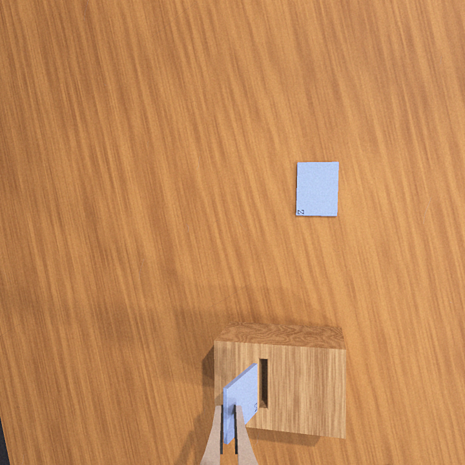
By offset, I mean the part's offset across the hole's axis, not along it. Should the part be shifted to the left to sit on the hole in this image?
No
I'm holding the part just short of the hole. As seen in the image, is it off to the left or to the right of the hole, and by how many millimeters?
To the left, 3 mm
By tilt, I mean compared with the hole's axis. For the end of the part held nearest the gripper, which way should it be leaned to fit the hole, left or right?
right
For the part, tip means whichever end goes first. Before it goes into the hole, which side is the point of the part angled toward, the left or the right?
It's angled toward the right.
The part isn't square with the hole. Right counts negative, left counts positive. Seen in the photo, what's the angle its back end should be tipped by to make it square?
-14°
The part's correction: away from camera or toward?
Away from the camera.
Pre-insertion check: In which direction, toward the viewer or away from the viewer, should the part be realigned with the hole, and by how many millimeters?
Away from the viewer, 2 mm
